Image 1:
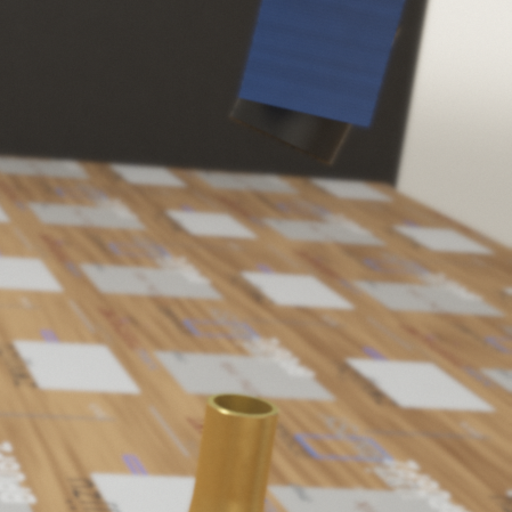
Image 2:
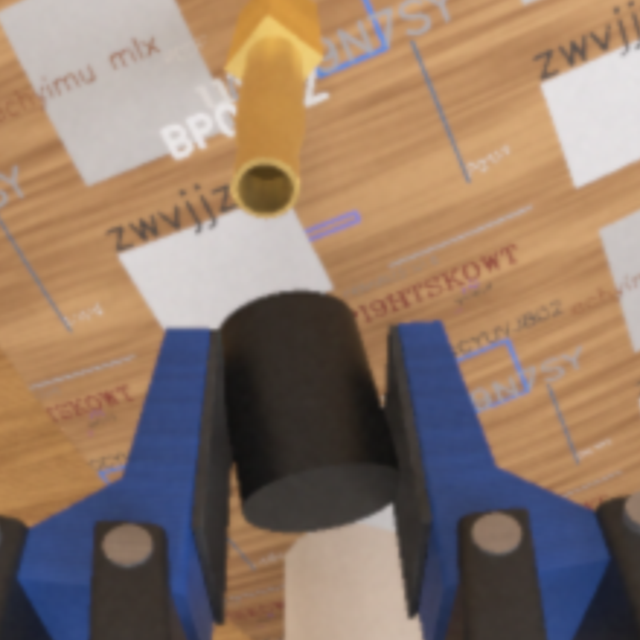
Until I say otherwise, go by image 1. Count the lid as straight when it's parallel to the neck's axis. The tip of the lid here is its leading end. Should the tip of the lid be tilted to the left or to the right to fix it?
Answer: The tip should be tilted to the right.
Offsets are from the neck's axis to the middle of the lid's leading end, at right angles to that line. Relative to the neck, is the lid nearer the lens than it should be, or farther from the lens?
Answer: Farther
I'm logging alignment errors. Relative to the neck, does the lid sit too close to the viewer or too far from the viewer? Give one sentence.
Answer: It sits too far from the viewer.
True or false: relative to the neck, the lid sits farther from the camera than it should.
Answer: True
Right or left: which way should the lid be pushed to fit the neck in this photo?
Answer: It should be pushed to the right.
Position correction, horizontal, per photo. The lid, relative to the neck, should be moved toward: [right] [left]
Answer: Right
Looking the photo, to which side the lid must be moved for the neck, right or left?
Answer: Right
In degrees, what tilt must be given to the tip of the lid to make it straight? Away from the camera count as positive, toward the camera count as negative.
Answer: +9°
